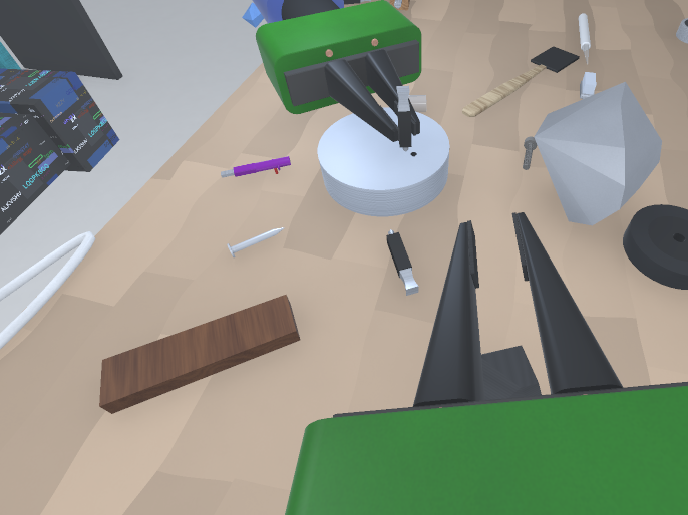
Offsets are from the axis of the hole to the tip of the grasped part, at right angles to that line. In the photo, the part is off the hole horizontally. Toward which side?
The left side

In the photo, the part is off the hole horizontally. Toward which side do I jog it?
The right side
